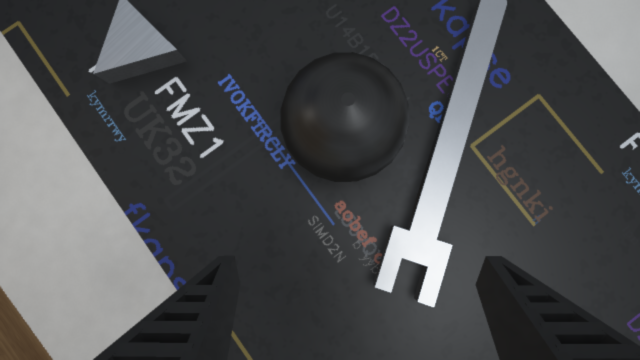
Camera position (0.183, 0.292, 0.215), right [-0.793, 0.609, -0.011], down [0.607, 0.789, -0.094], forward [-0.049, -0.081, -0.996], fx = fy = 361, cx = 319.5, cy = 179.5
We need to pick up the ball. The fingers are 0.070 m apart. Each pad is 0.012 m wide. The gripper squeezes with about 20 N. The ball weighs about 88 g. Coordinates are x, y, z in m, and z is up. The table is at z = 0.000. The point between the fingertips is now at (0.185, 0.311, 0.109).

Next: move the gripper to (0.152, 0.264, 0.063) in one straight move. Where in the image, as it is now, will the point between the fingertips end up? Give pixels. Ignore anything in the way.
(340, 117)

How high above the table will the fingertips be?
0.063 m

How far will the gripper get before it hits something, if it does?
All the way

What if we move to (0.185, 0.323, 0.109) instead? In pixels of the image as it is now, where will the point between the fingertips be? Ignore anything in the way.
(383, 304)

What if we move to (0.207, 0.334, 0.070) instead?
(341, 338)
